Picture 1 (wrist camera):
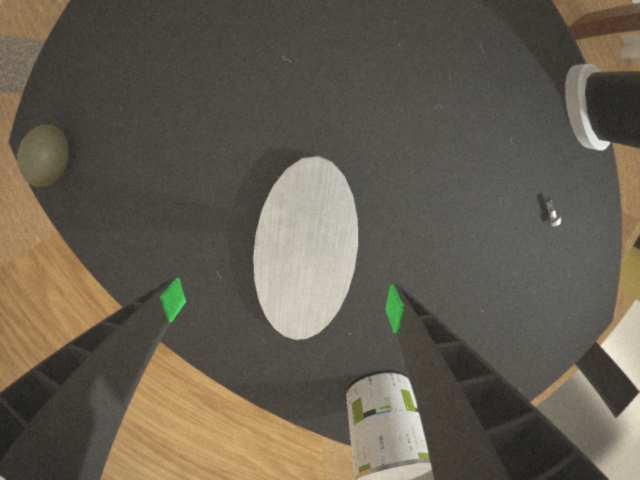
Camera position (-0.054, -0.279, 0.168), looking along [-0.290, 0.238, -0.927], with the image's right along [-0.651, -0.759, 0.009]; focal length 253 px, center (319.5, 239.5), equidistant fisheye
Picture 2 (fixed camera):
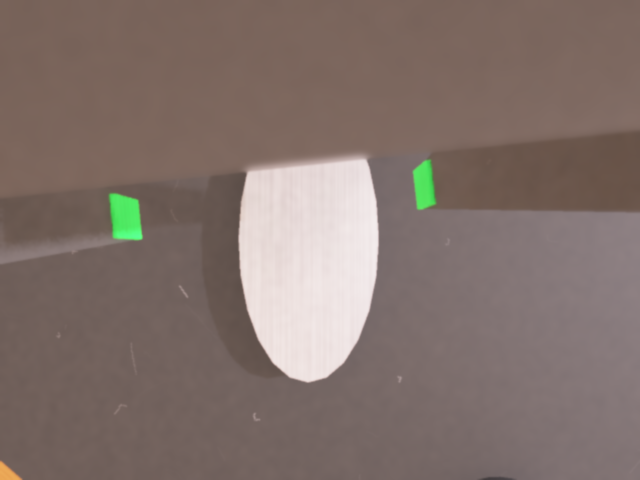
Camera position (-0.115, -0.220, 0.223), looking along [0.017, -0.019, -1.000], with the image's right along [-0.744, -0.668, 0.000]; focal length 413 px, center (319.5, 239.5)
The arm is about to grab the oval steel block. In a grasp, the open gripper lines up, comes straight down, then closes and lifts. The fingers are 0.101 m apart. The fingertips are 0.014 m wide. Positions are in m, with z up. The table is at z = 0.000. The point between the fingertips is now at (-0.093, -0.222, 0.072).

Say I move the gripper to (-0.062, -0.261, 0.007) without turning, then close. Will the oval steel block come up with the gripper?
No

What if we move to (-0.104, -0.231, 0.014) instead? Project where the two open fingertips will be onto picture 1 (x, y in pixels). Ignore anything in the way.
(239, 249) and (386, 251)

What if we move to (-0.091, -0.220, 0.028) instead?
(209, 253) and (366, 256)

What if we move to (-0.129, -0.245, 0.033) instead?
(274, 274) and (429, 275)

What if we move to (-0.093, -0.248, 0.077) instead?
(207, 265) and (435, 269)
